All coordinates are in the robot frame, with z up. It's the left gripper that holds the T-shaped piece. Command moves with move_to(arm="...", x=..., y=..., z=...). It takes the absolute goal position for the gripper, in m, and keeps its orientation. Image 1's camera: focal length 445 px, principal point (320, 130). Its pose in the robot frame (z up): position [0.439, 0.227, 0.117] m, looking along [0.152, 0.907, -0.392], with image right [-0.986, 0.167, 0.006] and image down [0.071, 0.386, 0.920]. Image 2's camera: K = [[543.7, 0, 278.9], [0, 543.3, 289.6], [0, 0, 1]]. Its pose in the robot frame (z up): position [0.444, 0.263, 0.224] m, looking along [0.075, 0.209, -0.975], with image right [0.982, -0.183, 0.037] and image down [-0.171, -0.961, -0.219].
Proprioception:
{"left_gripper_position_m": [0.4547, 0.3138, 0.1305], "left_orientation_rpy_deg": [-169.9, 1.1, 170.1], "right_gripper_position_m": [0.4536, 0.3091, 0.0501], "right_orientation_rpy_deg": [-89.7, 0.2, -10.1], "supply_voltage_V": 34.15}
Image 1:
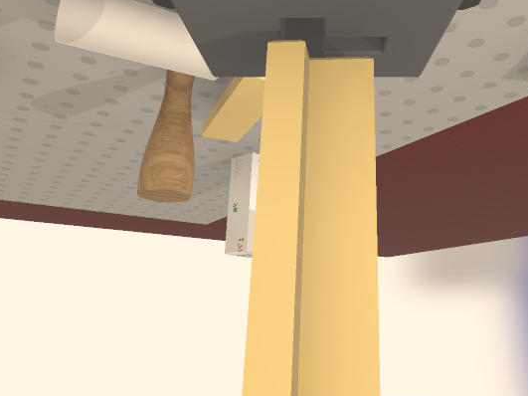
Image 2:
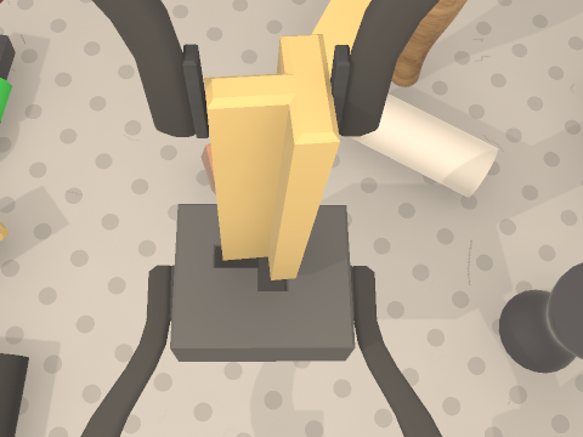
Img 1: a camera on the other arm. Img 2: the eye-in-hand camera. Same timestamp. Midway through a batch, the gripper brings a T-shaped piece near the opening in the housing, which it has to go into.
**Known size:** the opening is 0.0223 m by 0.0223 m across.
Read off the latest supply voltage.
34.15 V
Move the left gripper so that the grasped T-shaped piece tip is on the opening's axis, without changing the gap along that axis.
move_to(arm="left", x=0.4527, y=0.3134, z=0.1306)
